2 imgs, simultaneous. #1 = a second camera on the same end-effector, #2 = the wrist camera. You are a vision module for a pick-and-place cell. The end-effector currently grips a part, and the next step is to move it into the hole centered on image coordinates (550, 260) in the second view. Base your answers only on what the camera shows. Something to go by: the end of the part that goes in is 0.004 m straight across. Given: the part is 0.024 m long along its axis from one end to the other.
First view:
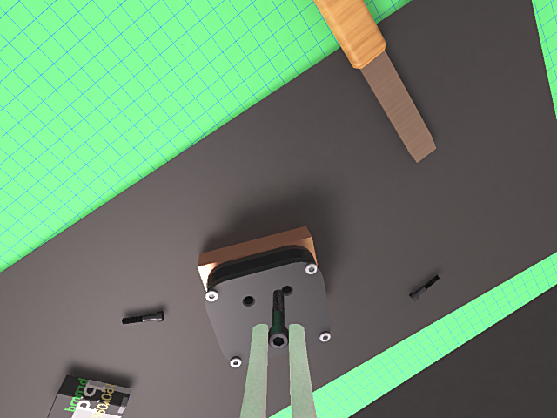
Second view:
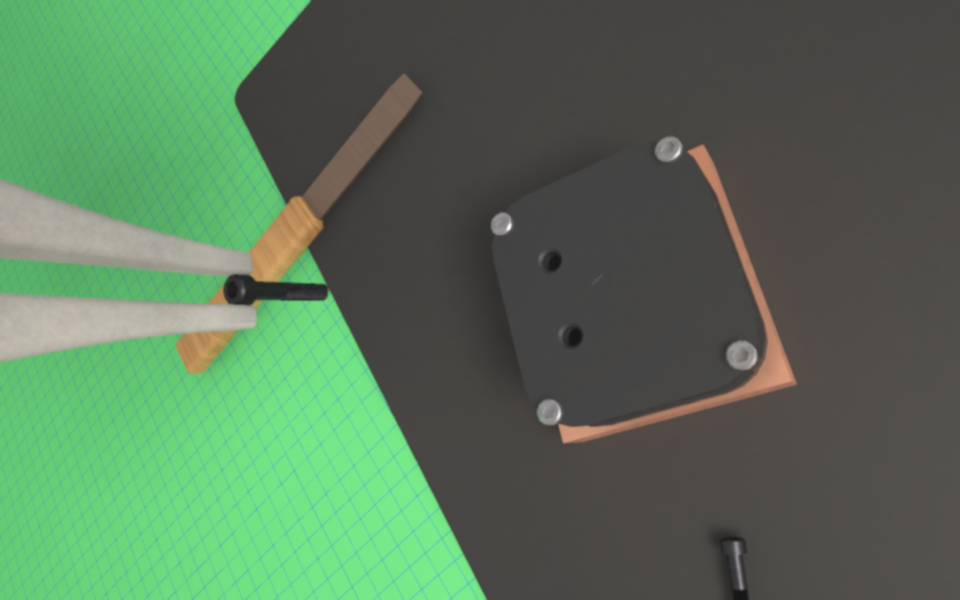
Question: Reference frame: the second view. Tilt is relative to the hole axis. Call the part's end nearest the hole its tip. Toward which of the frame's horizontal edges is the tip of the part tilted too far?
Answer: Toward the top edge
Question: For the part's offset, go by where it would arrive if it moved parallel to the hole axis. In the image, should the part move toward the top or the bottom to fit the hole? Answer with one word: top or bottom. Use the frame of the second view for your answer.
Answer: top
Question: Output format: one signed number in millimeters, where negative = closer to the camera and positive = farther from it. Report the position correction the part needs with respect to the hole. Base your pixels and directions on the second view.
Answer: -26
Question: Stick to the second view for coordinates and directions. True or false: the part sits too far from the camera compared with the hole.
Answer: True
